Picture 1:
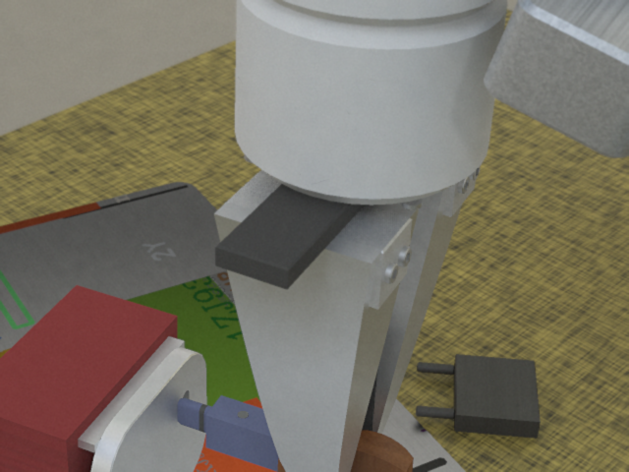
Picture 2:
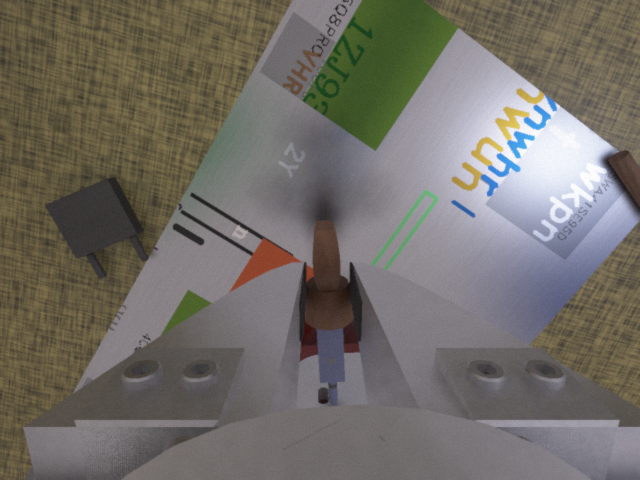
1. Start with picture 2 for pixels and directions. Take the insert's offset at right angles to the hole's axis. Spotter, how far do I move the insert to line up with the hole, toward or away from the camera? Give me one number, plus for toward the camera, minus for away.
-1.4 mm

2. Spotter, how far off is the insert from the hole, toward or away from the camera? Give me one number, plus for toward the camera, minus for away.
+1.4 mm

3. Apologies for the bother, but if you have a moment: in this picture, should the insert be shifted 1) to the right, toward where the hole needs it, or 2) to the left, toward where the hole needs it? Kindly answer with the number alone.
2
